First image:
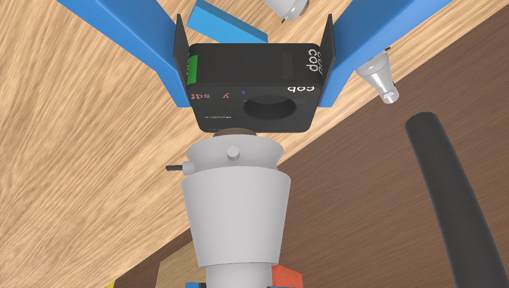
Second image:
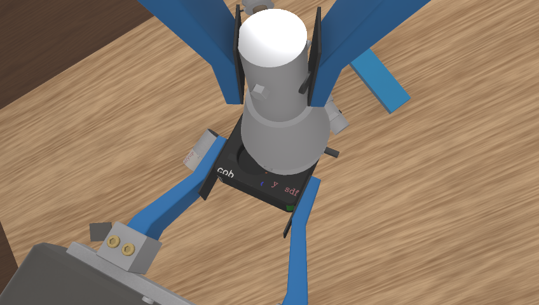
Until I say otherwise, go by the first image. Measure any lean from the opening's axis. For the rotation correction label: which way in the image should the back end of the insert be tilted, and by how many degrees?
Left, 3°

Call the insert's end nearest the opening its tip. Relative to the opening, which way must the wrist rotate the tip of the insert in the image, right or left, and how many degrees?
Right, 3 degrees

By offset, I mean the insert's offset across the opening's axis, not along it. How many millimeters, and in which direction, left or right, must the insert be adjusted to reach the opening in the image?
12.3 mm, right

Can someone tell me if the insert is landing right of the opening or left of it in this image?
It's landing left of it.

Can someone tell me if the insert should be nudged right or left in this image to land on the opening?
It should be nudged right.

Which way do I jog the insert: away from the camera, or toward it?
toward

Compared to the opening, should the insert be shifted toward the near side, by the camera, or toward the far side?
Toward the near side, 10.0 mm.

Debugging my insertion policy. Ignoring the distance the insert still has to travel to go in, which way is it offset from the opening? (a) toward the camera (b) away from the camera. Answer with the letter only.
b
